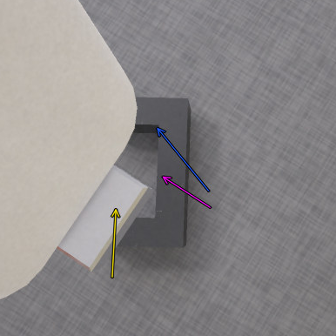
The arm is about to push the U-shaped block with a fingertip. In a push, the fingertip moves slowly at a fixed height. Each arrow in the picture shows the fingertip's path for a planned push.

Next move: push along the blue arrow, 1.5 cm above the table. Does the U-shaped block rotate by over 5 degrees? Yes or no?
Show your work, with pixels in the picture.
The push goes from (208, 191) to (157, 128).
In the picture, it goes mostly up.
The center of mass is at (155, 173).
The push's line passes right of the center of mass.
Pushing up, right of the center of mass, turns it counterclockwise.
Answer: Yes
